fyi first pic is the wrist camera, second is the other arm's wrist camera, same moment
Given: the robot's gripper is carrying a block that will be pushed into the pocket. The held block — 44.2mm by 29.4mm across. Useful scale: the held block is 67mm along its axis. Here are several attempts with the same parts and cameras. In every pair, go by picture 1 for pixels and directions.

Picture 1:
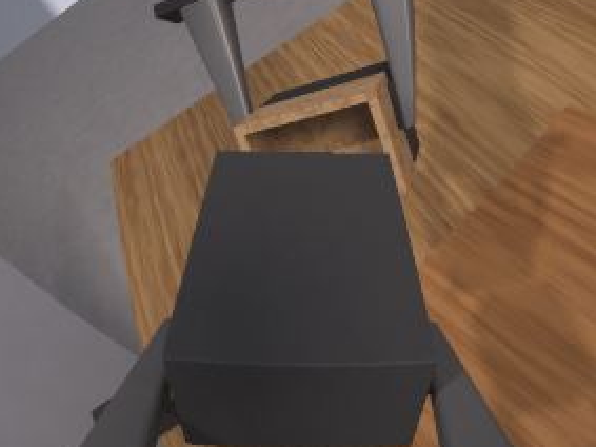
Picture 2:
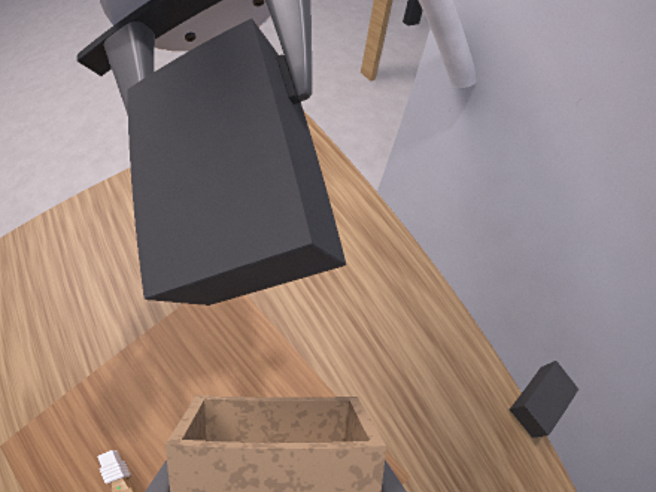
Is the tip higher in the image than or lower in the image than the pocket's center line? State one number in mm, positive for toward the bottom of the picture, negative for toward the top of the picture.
-5.1

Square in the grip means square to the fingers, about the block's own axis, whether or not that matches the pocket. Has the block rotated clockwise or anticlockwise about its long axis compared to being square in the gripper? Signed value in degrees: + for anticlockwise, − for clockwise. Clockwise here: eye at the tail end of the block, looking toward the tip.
0

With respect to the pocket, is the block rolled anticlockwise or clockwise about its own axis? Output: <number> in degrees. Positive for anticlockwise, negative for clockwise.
-22

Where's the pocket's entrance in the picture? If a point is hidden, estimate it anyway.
(318, 160)

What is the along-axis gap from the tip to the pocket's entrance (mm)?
37.4

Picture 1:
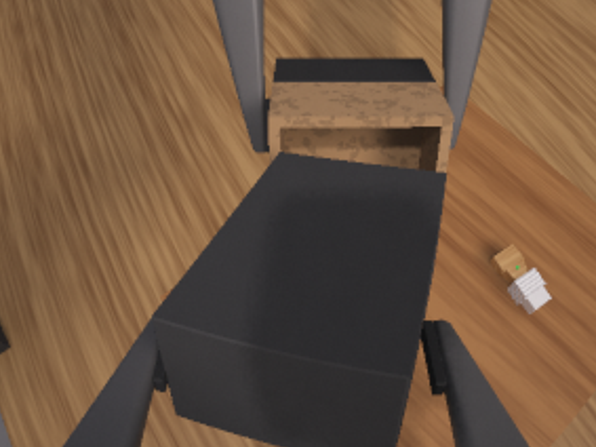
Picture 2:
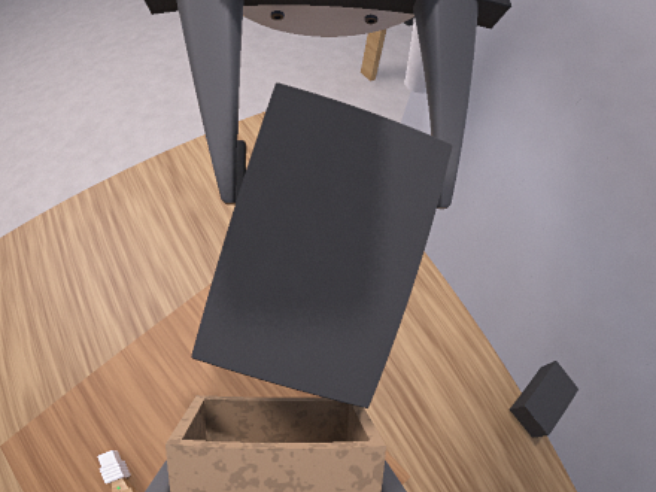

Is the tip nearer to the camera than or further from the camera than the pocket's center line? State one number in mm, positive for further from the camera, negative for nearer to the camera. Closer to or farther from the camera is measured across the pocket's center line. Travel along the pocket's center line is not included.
2.1

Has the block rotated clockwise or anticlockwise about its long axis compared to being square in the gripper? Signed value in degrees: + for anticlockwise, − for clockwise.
1

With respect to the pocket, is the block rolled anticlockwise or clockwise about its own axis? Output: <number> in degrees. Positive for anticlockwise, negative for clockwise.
1

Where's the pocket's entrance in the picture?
(359, 173)

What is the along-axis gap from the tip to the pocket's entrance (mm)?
14.4
